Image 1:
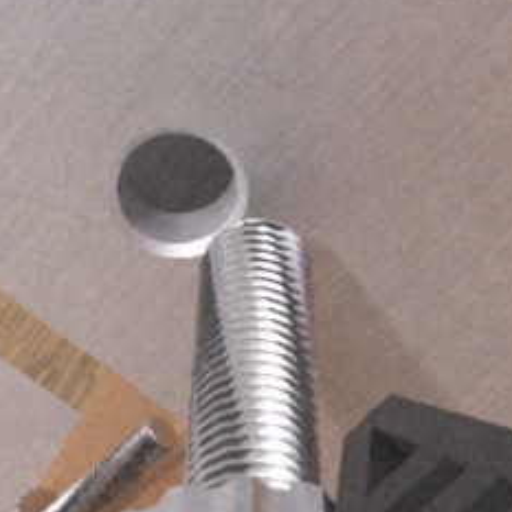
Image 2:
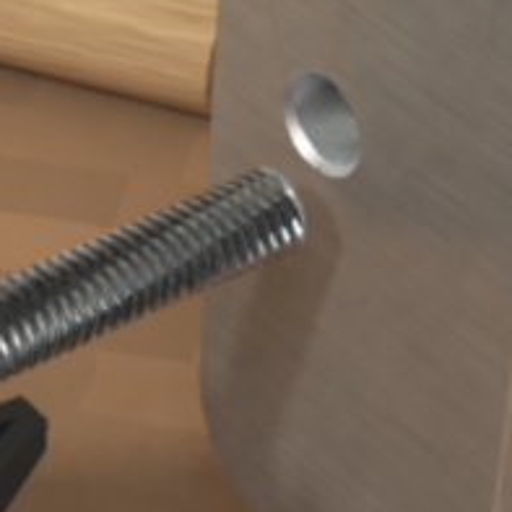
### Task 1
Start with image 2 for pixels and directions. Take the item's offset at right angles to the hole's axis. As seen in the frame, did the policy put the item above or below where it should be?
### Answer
Below
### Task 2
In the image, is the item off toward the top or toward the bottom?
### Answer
Bottom
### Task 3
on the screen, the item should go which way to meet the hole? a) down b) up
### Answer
b
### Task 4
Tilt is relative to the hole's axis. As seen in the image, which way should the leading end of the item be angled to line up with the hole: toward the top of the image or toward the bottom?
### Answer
top
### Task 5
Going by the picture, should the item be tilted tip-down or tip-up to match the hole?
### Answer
tip-up
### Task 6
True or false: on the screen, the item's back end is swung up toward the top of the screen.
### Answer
True
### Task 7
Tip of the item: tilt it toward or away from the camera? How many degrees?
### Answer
Away, 2°
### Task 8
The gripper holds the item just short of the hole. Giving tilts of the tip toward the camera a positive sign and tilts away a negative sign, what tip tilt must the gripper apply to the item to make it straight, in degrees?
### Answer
-2°
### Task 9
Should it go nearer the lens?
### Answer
Yes
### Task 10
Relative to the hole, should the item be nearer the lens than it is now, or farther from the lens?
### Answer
Nearer
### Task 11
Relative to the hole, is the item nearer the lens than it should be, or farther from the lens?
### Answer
Farther
